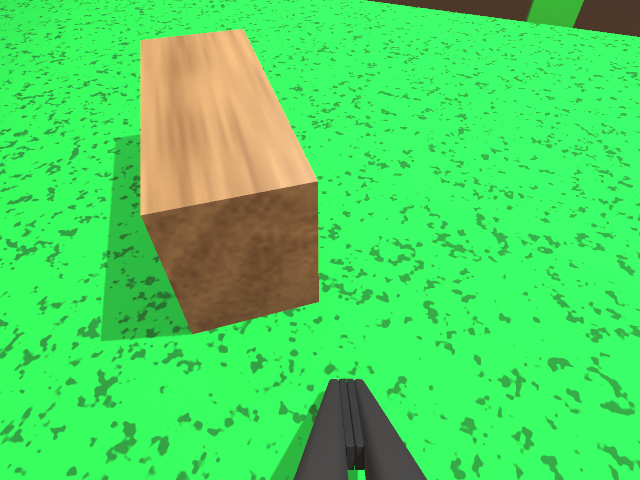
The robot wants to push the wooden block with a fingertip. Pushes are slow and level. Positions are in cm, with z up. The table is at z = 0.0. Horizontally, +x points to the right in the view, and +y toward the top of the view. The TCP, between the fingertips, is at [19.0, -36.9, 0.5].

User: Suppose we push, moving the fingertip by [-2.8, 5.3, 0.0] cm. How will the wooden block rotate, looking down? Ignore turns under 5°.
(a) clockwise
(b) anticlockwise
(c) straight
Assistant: c
